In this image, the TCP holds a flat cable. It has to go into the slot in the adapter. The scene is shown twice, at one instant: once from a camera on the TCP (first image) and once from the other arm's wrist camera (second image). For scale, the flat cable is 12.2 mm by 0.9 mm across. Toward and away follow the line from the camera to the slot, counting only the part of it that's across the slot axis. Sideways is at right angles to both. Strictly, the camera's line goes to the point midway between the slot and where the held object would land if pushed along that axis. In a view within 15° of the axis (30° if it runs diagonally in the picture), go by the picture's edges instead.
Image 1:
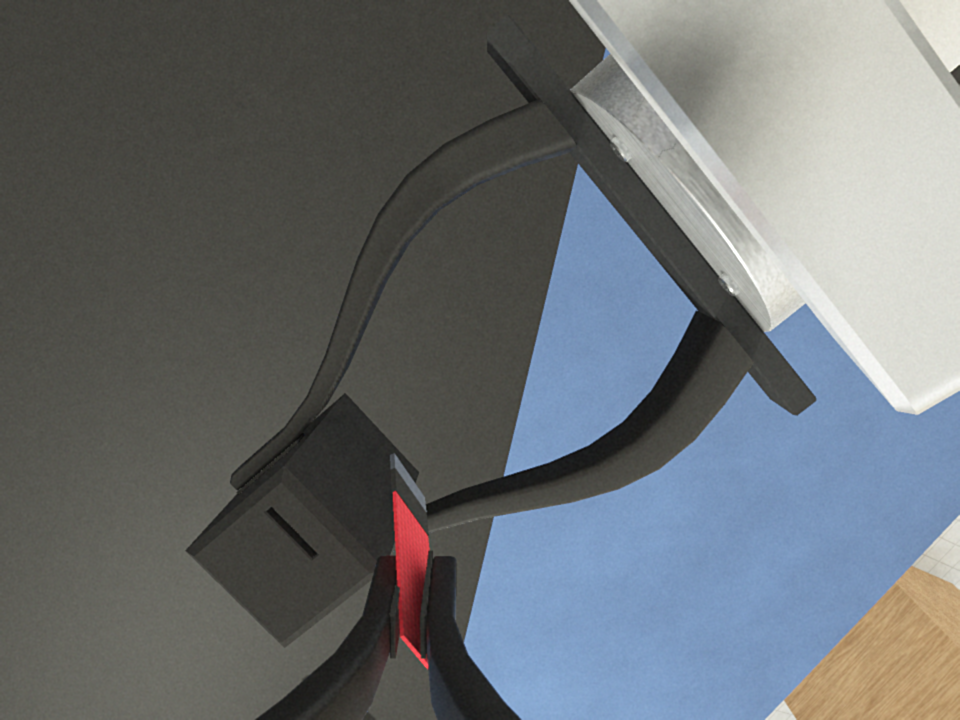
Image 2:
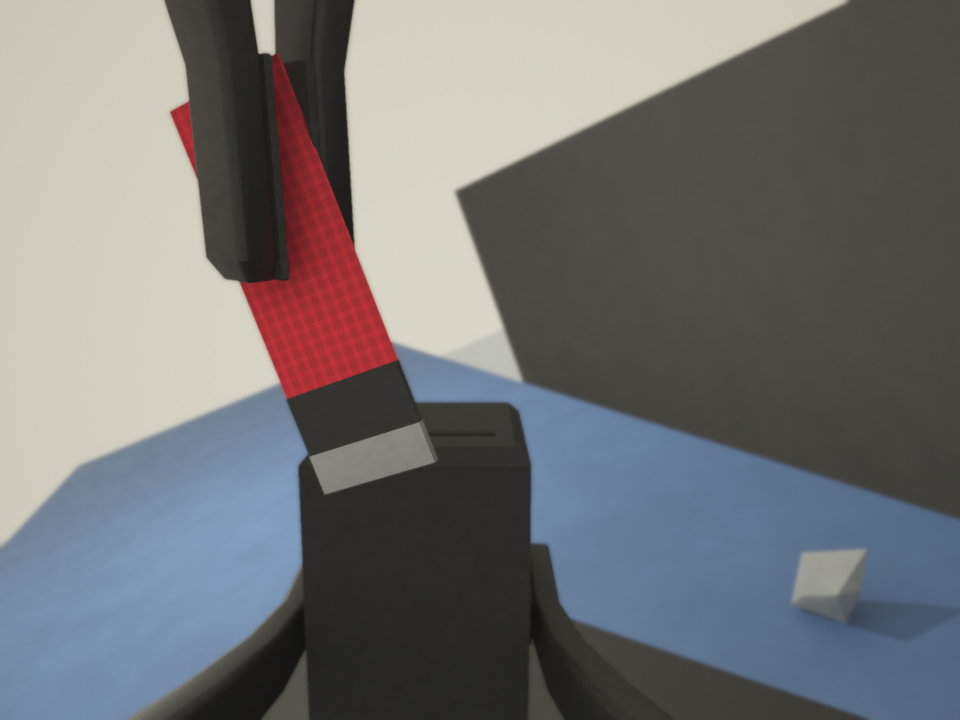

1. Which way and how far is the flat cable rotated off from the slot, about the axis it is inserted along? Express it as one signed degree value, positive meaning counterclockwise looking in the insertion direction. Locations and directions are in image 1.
-16.2°
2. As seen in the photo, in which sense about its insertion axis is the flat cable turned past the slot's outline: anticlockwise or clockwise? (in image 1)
clockwise
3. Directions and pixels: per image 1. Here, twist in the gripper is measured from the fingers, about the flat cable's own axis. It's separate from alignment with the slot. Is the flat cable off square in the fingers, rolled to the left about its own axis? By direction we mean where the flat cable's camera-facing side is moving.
yes
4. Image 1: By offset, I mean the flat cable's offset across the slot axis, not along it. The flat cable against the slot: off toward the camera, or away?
toward the camera
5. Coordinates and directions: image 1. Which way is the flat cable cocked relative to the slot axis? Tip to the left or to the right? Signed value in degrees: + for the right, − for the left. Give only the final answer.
-18.0
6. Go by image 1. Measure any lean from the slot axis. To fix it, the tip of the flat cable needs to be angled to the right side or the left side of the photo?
It needs to be angled to the right side.
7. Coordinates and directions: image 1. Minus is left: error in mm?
14.2 mm
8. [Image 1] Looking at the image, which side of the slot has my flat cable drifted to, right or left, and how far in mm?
Right, 14.2 mm
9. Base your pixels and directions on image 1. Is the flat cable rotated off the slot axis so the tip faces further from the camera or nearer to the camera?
nearer
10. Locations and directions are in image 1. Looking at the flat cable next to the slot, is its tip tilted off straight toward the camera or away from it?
Its tip is tilted off toward the camera.
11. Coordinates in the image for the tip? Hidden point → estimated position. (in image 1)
[407, 476]
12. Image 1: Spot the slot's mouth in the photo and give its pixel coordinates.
[291, 533]
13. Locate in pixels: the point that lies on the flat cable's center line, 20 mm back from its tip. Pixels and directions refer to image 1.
[414, 558]
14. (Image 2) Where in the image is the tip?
[380, 477]
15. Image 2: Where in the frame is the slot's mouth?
[446, 433]
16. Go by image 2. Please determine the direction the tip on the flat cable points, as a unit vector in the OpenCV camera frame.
[0.35, 0.93, 0.10]
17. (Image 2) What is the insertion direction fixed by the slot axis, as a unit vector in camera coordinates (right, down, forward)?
[0.00, 0.99, 0.17]
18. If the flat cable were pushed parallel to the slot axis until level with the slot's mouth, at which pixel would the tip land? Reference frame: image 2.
[380, 508]
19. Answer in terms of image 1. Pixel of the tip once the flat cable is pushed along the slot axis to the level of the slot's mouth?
[410, 470]
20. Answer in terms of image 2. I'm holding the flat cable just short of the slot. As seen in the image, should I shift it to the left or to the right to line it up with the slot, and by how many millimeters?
To the right, 7.5 mm
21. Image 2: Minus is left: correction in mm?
7.5 mm
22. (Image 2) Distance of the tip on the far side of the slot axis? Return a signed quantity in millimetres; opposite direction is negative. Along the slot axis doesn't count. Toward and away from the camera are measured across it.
-26.2
